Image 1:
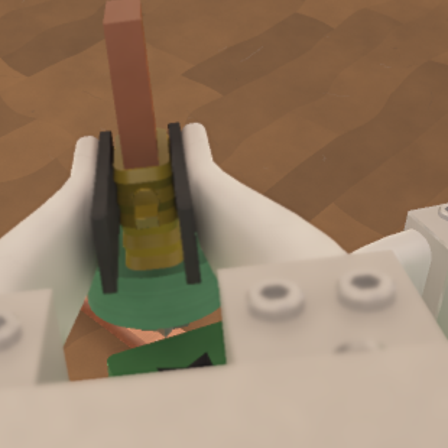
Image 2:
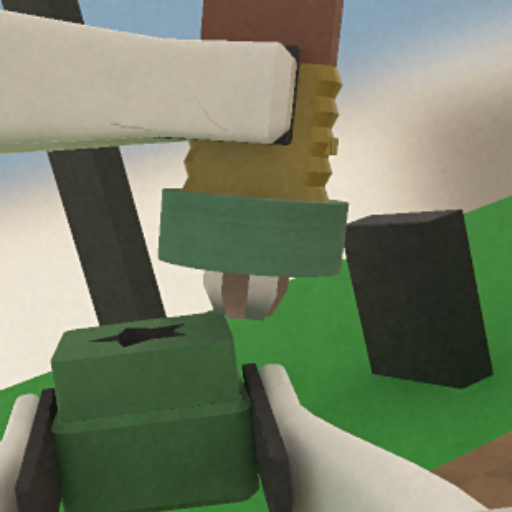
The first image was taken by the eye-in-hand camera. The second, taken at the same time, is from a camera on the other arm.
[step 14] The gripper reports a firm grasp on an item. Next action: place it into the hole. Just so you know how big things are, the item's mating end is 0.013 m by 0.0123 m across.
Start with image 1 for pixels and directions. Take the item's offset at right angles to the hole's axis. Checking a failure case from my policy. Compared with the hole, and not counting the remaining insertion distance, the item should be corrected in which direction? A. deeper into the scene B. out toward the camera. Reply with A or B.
B
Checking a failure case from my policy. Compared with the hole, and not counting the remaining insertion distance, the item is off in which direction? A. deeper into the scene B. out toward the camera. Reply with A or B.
A
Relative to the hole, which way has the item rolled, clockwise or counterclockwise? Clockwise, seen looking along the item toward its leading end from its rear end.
clockwise
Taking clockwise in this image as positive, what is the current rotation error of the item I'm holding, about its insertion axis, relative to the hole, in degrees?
+19.4°
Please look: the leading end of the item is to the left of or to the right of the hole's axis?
left
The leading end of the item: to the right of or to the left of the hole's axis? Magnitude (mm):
left, 5.4 mm
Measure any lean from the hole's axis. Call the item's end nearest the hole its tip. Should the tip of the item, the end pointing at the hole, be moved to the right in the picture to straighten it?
No
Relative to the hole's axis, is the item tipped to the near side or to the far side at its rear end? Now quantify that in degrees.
far side, 10.4°
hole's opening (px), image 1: [196, 385]
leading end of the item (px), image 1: [164, 324]
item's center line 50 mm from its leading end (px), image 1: [130, 69]
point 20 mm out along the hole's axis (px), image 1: [194, 298]
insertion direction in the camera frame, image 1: [0.06, 0.84, 0.54]
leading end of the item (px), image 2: [243, 315]
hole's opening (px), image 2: [142, 334]
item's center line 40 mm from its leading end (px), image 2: [270, 34]
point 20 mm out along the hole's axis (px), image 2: [124, 202]
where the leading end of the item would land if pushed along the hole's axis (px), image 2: [244, 322]
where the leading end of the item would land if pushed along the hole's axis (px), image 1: [165, 328]
